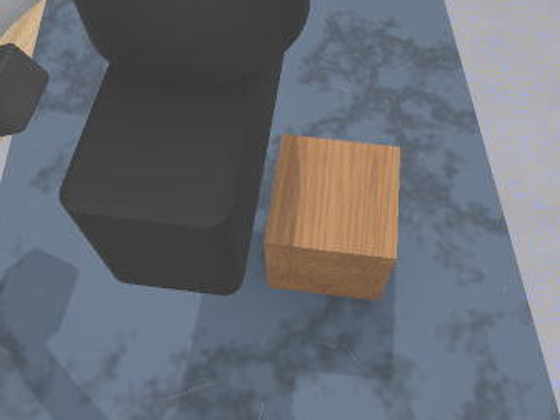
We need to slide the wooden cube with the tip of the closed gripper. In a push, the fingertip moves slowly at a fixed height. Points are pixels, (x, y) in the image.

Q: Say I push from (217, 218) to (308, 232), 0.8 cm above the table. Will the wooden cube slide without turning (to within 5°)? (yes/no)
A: yes
